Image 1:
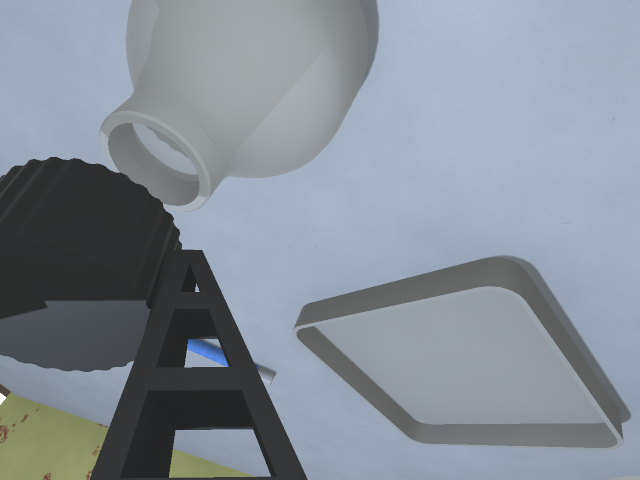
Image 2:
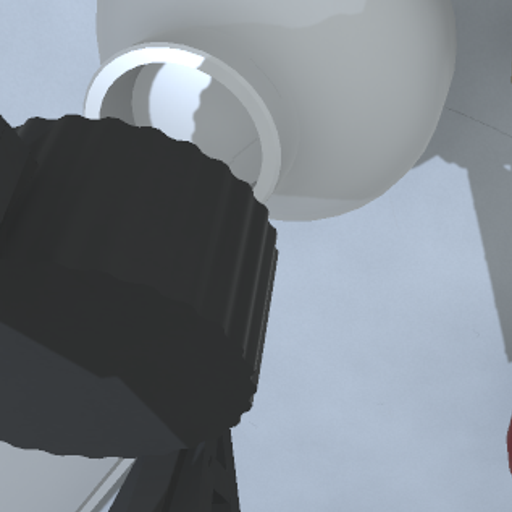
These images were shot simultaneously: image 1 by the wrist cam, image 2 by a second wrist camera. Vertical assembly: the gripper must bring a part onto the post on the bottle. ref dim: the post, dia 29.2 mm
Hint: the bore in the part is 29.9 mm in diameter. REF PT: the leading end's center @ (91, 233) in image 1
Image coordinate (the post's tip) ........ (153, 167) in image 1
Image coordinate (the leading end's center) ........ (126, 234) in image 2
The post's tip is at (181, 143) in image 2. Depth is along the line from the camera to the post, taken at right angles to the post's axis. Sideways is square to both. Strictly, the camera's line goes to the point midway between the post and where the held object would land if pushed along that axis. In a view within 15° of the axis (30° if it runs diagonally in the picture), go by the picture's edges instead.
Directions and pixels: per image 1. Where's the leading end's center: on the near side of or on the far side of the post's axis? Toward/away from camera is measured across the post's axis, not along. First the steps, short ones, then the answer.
Image 1: leading end at (91, 233), post at (153, 167)
Image 2: leading end at (126, 234), post at (181, 143)
Let g be the gap along the axis, d the offset away from image 1's camera, and s the offset to the right in image 1
s ≈ -0.3 mm
In image 1 it looks 17.8 mm out along the axis: 0.8 g + 0.6 d = 17.8
In image 2 it looks 3.8 mm across the axis (down is positive): -0.95 d + 0.3 s = 3.8
Solving: g = 25.3 mm, d = -4.1 mm
=> near side

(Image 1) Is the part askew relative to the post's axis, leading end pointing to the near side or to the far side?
far side

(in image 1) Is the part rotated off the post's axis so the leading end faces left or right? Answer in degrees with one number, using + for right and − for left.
-10
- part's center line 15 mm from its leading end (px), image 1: (60, 291)
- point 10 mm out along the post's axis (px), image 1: (129, 193)
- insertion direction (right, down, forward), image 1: [0.31, -0.71, 0.63]
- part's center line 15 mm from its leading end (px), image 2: (90, 335)
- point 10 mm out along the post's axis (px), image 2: (151, 168)
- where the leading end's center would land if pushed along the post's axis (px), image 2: (208, 157)
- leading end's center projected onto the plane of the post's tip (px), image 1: (160, 158)

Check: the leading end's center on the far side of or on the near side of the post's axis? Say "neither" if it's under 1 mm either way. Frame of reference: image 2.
near side

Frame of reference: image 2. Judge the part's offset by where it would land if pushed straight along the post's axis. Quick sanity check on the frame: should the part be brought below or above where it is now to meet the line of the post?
Above

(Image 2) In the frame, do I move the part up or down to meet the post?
up
